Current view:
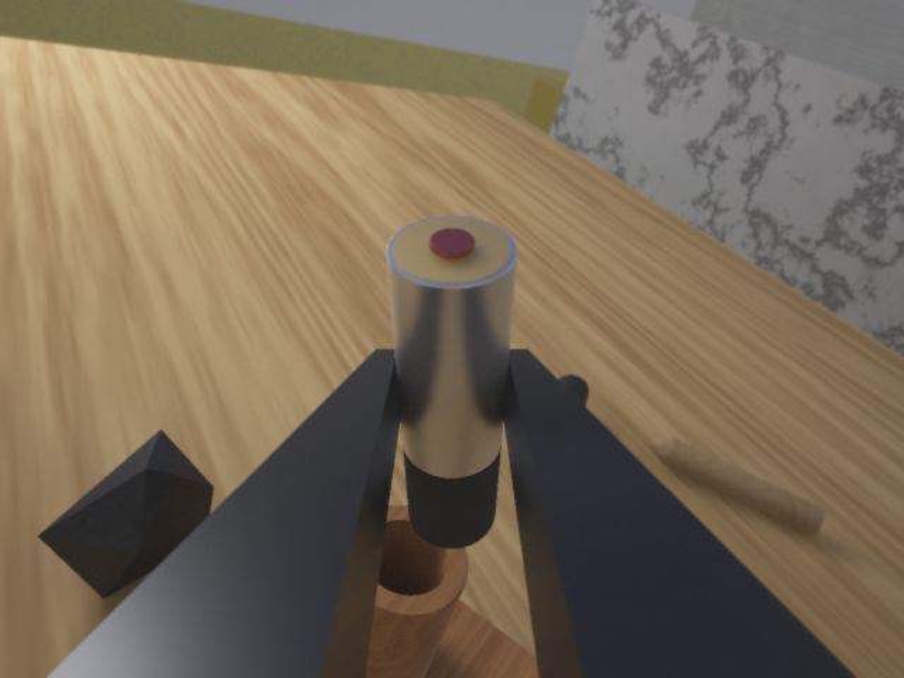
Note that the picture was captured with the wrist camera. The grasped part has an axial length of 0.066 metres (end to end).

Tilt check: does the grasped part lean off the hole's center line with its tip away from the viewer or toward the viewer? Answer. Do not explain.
away
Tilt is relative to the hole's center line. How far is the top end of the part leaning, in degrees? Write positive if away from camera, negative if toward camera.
-11°
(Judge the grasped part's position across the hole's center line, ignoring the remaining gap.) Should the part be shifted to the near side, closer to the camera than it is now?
Yes
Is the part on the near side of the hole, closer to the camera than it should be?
No
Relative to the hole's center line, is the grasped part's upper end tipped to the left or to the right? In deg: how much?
left, 12 degrees
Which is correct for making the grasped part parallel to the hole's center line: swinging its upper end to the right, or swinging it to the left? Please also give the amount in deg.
right, 12 degrees
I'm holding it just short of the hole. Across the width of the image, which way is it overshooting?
To the right.
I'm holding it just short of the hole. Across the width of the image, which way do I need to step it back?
To the left.
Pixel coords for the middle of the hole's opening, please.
(406, 555)
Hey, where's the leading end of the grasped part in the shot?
(452, 509)
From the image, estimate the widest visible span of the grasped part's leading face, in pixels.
87 px
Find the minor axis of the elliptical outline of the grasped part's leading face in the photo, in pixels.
76 px
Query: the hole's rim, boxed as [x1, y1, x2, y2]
[363, 520, 448, 595]
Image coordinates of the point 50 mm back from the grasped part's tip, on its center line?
(452, 328)
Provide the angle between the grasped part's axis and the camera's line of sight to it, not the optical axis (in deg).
33 degrees
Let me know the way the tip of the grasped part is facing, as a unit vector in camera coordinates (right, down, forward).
[0.00, 0.75, 0.66]
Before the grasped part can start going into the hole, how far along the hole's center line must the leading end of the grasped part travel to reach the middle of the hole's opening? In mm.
12 mm
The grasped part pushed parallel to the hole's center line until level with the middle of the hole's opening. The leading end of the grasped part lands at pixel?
(438, 545)
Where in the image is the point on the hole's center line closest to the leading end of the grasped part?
(418, 518)
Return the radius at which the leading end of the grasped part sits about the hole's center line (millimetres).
8 mm
